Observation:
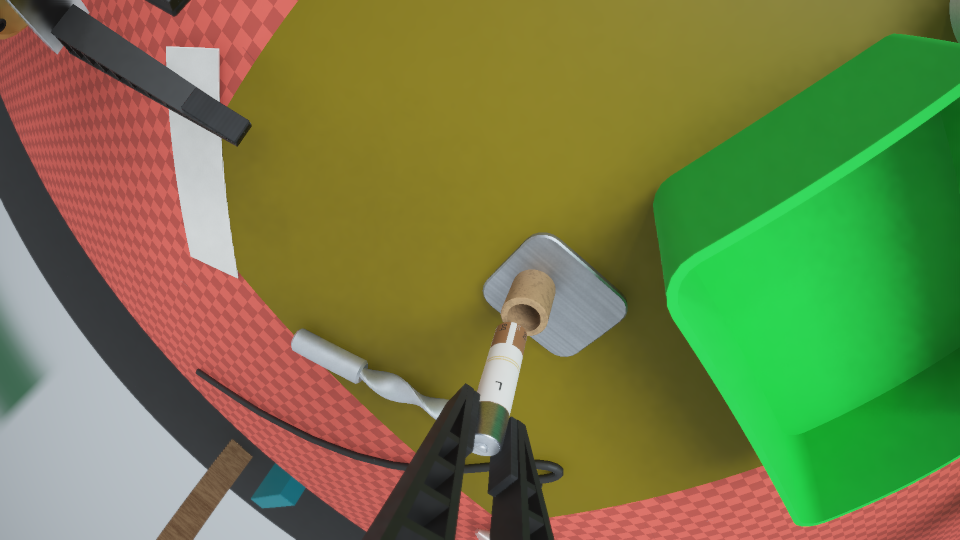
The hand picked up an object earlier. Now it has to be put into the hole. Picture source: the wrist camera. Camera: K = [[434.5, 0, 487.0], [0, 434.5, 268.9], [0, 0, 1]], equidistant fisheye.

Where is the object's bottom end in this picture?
(511, 333)

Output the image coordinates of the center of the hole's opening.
(523, 318)

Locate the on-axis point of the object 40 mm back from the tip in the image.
(484, 433)

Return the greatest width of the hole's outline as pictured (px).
34 px

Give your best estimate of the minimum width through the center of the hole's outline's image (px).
26 px

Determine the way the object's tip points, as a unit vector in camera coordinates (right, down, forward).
[0.21, -0.55, 0.81]

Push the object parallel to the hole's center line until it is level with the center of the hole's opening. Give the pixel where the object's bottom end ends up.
(513, 327)

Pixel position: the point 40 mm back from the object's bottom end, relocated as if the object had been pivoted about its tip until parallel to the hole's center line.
(475, 428)

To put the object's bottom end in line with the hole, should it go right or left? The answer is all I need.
right

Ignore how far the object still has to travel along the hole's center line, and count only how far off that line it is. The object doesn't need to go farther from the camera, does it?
No, it doesn't.

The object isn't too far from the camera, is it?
Yes, it is.

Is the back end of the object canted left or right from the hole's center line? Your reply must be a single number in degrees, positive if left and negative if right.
-4

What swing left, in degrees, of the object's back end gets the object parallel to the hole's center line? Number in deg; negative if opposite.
4
